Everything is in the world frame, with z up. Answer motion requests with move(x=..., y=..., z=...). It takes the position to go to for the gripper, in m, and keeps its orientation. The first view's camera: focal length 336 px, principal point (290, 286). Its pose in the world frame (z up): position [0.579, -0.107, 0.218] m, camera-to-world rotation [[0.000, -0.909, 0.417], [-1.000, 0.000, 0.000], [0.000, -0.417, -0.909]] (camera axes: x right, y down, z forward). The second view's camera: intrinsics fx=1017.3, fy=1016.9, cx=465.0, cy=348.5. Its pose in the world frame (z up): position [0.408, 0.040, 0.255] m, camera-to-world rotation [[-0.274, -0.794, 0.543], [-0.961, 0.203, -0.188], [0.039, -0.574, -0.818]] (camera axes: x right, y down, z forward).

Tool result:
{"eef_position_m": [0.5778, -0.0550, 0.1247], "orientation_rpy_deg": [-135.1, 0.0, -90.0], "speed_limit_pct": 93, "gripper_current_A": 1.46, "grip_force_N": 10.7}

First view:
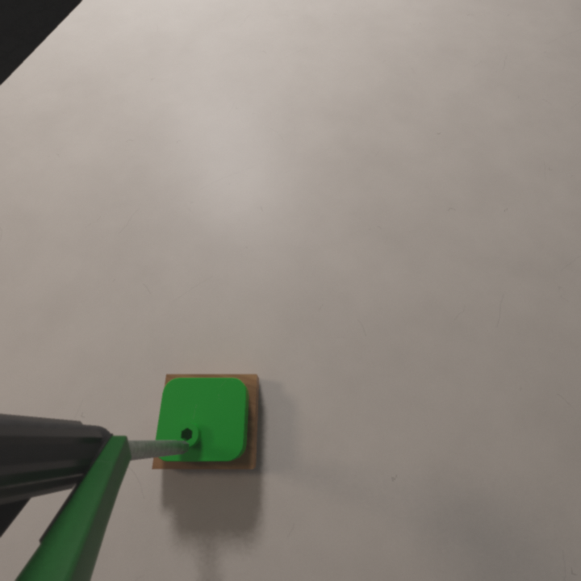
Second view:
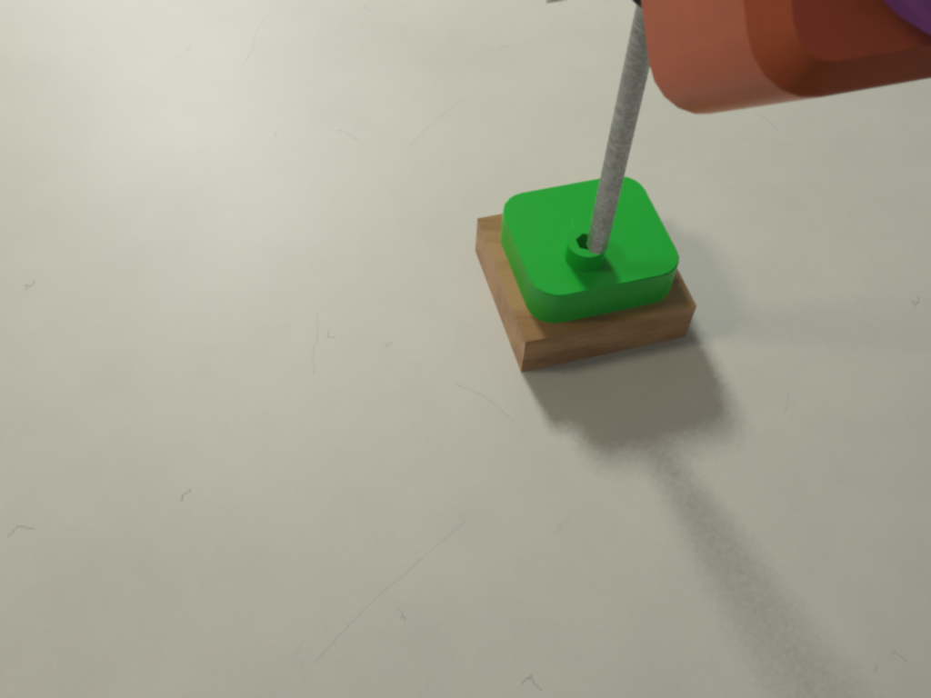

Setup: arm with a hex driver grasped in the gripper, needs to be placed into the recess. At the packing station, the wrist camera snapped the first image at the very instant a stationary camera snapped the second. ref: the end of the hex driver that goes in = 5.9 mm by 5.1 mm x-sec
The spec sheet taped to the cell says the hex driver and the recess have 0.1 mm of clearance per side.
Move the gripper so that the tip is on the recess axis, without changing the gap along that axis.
move(x=0.5833, y=-0.0547, z=0.1247)
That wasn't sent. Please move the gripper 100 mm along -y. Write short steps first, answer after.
Now at [0.5778, -0.0550, 0.1247]
Move by [0.0000, -0.1000, 0.0000]
x: 0.5778 + 0.0000 = 0.5778
y: -0.0550 - 0.1000 = -0.1550
z: 0.1247 + 0.0000 = 0.1247
Final answer: move(x=0.5778, y=-0.1550, z=0.1247)
